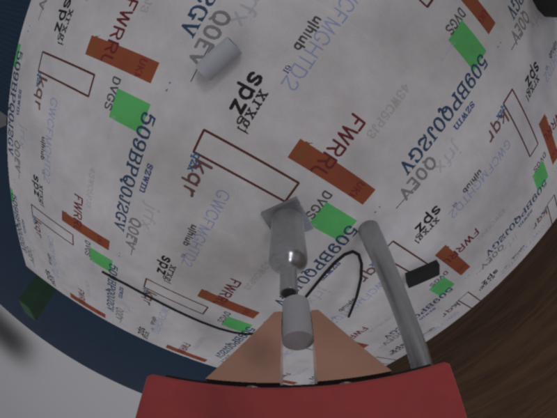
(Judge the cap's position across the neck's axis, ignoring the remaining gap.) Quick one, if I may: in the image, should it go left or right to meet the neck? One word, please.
left
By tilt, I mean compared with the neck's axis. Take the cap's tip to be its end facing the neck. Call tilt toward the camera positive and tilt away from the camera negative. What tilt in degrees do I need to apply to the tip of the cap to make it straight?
+11°
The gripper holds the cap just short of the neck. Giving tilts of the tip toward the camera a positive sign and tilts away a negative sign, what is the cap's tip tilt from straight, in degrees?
-11°
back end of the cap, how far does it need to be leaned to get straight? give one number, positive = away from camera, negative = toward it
+11°
